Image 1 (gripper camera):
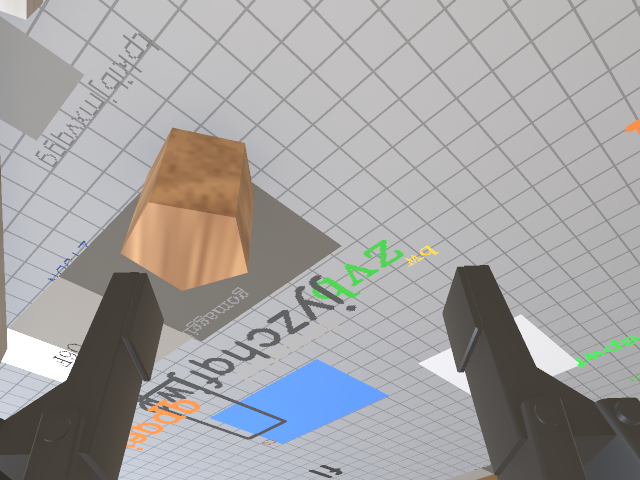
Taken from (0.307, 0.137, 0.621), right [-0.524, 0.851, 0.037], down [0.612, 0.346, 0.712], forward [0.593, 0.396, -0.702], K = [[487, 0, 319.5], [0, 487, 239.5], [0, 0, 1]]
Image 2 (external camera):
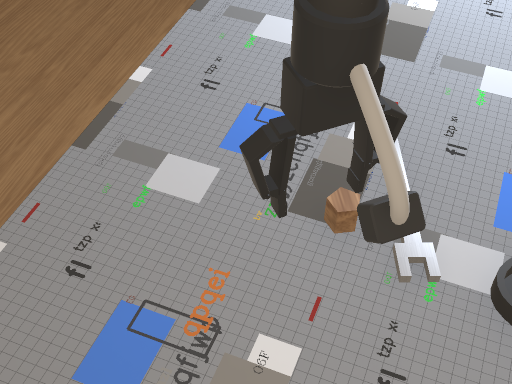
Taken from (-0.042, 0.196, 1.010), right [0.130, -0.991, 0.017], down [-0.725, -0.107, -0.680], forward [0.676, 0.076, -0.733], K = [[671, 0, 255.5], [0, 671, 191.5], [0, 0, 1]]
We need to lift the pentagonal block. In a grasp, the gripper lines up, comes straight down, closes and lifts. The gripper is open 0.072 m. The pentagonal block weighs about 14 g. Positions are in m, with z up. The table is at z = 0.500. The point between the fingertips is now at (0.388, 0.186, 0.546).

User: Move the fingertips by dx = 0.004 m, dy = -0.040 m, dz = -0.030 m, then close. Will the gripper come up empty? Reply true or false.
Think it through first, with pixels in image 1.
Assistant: Open fingertips: (21, 166) and (298, 162)
Their height above the table: 0.015 m
Way in: clear.
The fingers overlap it by 0.017 m from their tips.
Width at the pads: 0.025 m
Once gripped, the pads press on it about 20° from head-on.
Weight: about 14 g
Center of mass: (196, 208), 0.012 m horizontally from the middle of where it's gripped
The pads can hold that.
Answer: false

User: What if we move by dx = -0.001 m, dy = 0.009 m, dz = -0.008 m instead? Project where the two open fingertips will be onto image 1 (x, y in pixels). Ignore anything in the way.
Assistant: (196, 280) and (470, 274)
